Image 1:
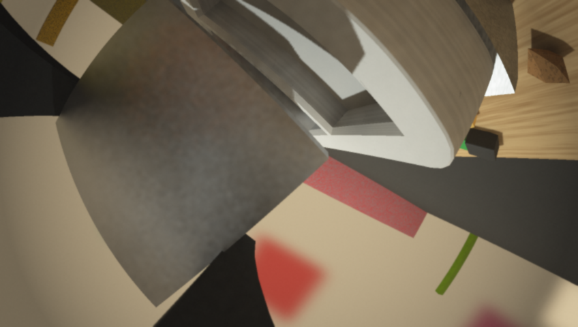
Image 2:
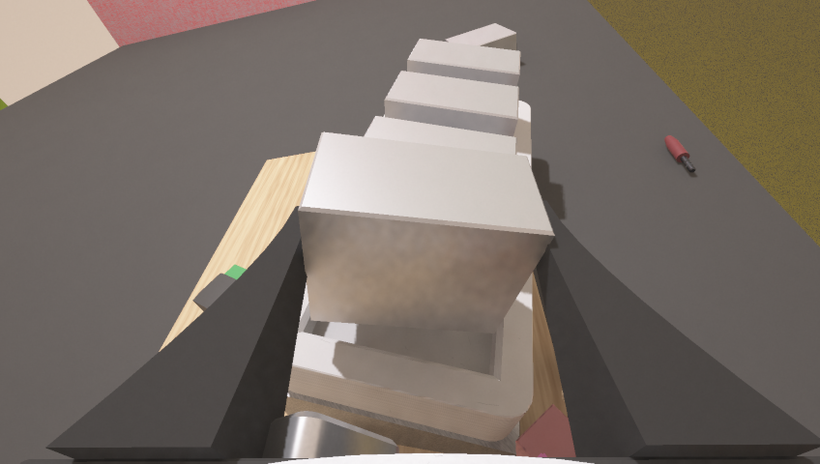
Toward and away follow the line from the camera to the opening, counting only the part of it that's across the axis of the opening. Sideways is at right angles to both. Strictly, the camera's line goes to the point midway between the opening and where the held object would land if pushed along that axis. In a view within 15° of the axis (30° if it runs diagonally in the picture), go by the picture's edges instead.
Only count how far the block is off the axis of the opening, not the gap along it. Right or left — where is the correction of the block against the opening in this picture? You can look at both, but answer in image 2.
Right
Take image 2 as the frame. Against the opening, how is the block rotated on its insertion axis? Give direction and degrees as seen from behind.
Anticlockwise 12°
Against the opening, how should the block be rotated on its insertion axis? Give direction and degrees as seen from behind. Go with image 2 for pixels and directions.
Clockwise 12°
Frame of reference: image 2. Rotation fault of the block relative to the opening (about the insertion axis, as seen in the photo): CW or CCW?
CCW
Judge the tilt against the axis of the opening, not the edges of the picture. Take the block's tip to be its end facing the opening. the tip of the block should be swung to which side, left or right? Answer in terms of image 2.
right
